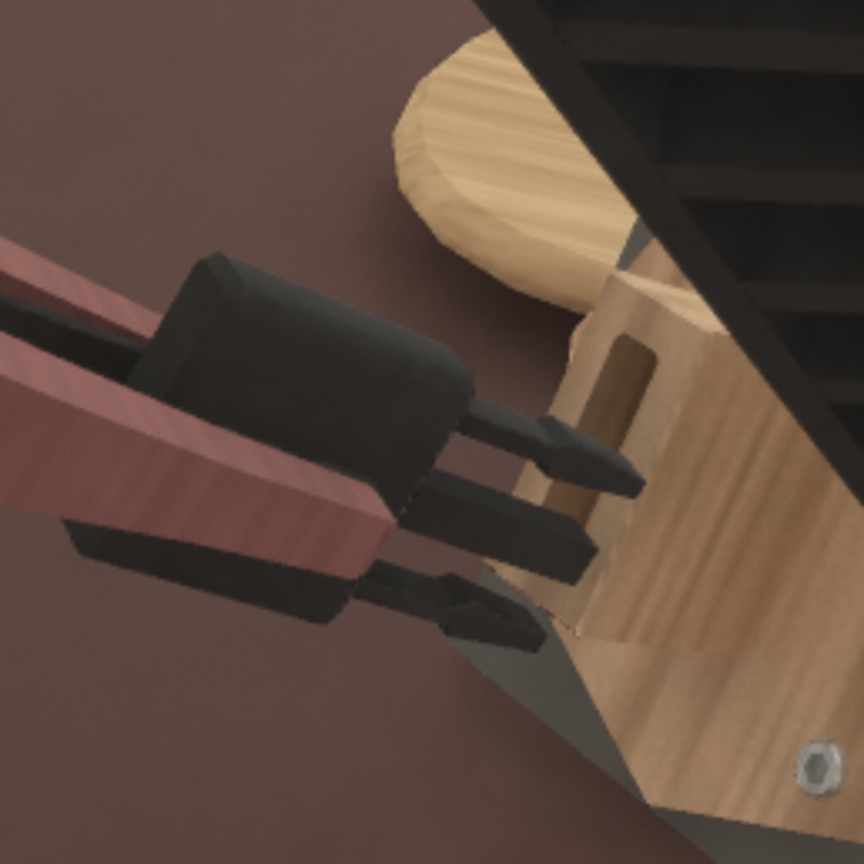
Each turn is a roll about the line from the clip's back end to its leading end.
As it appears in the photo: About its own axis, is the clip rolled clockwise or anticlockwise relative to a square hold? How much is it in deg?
Anticlockwise, 1 degree
